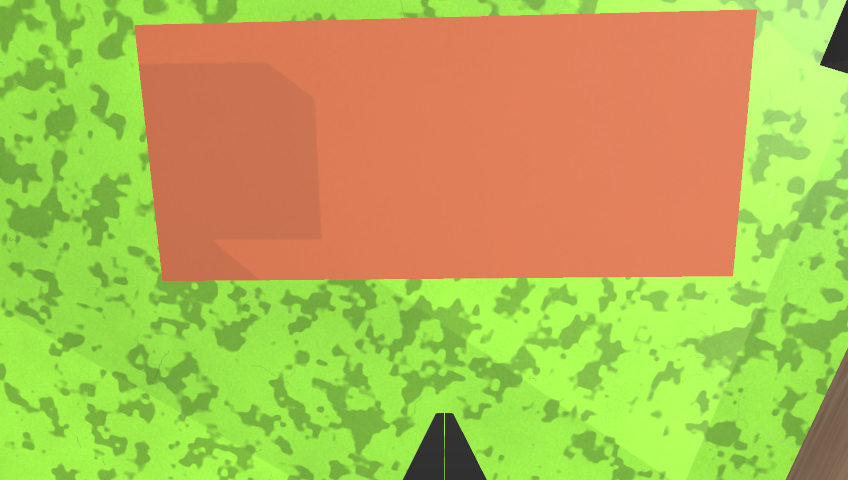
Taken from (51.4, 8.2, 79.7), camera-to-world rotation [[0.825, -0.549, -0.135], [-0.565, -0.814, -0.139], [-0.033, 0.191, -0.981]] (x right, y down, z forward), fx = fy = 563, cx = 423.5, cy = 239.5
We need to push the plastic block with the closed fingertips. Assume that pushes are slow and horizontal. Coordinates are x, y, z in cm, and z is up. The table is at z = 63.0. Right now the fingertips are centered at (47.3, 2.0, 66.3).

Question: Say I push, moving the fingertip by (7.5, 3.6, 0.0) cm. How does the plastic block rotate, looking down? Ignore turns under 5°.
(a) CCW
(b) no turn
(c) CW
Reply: a

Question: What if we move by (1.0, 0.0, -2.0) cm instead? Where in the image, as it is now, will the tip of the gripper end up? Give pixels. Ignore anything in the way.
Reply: (472, 366)

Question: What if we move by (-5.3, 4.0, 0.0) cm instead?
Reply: (191, 404)

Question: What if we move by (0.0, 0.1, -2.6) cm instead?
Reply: (442, 374)
